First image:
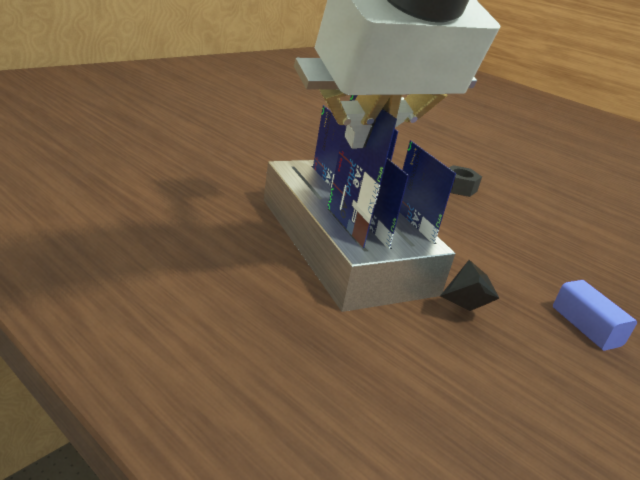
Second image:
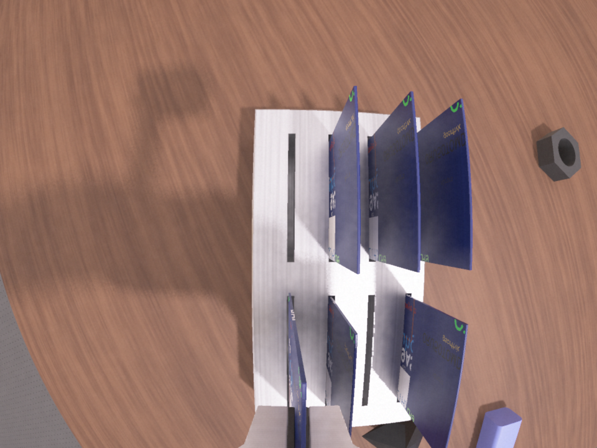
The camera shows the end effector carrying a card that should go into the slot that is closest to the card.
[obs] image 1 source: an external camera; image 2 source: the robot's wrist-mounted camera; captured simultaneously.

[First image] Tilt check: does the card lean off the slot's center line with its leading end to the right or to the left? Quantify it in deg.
left, 1 degree

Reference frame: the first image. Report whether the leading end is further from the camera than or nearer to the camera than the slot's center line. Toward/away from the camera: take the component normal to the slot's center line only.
further

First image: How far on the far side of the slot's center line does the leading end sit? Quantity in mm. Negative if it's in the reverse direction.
2.0

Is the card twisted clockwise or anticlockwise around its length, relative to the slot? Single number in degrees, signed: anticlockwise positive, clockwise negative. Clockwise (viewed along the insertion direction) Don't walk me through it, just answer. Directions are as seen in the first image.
0

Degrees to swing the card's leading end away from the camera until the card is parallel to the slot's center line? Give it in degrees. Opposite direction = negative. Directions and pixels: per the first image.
1

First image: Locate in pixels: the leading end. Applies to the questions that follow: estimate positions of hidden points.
(344, 226)

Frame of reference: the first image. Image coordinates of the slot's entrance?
(346, 228)

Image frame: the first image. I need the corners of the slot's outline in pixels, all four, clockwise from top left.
(327, 208), (331, 208), (368, 251), (364, 251)

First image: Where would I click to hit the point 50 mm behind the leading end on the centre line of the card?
(360, 158)

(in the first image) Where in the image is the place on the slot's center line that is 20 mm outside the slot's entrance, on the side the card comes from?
(352, 202)

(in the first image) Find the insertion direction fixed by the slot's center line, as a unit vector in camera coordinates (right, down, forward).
[-0.16, 0.85, 0.50]

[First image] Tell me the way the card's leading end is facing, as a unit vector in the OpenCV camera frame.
[-0.18, 0.85, 0.50]

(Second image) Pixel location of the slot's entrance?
(290, 356)

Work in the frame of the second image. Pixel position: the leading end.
(289, 351)

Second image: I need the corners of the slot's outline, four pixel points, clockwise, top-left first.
(286, 295), (294, 295), (293, 409), (286, 409)

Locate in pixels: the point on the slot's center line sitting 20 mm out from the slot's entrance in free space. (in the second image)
(290, 375)

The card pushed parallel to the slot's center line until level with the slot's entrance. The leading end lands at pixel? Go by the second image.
(289, 351)

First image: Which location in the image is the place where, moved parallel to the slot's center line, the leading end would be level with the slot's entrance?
(344, 227)

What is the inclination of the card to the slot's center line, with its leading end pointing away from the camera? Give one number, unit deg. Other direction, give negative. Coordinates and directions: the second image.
0

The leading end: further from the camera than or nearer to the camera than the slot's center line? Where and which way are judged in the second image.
nearer

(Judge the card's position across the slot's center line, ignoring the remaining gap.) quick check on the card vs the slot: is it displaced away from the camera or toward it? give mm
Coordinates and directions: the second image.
toward the camera, 2.6 mm

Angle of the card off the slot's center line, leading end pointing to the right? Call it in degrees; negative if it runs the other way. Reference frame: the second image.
-1
